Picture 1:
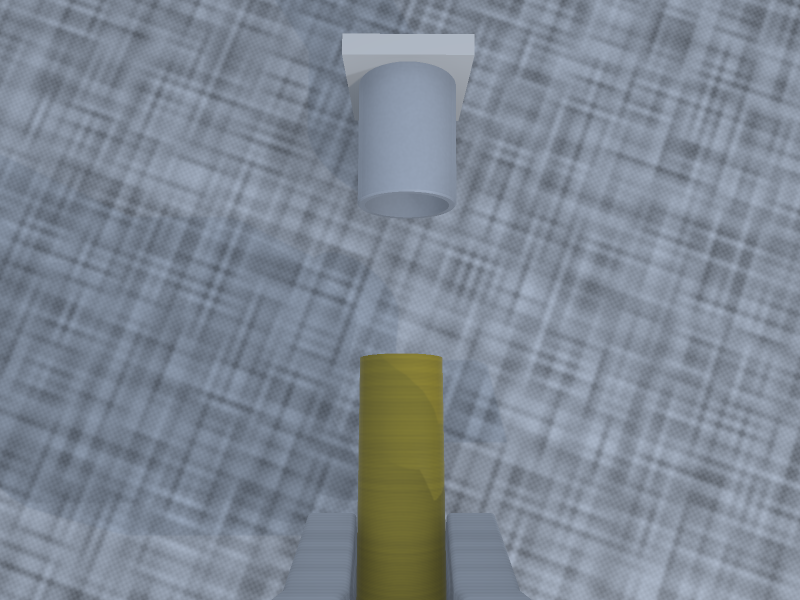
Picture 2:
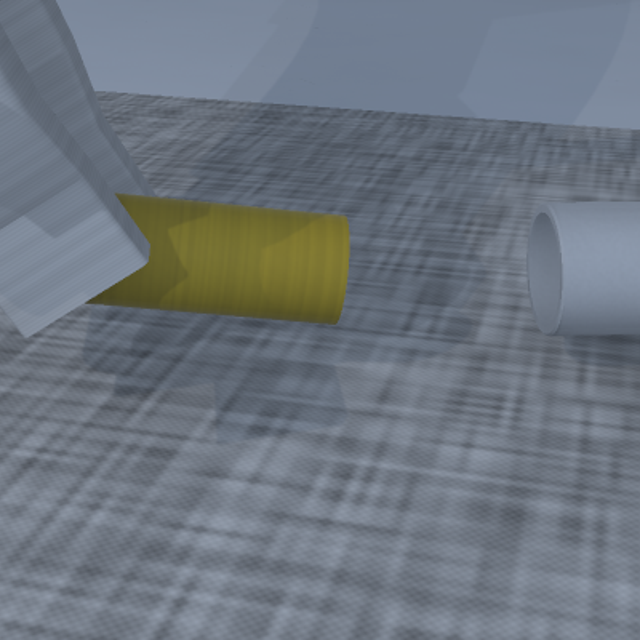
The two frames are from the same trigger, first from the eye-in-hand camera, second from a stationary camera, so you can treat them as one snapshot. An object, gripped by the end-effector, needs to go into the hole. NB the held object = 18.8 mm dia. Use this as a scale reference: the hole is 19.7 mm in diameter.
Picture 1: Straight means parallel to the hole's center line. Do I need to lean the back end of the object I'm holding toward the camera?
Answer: No.
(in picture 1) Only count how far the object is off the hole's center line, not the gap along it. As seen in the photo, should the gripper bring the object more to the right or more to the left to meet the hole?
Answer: It should bring it more to the right.
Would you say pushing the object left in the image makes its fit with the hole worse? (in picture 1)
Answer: Yes
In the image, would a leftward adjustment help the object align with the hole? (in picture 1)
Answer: No
